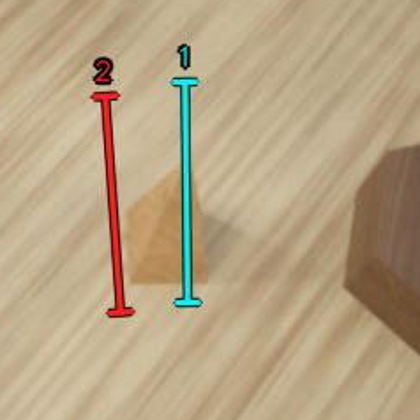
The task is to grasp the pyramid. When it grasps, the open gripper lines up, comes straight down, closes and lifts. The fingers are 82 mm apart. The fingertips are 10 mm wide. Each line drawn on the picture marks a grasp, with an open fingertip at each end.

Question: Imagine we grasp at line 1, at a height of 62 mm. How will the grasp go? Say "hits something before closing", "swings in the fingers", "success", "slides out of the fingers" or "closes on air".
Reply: success
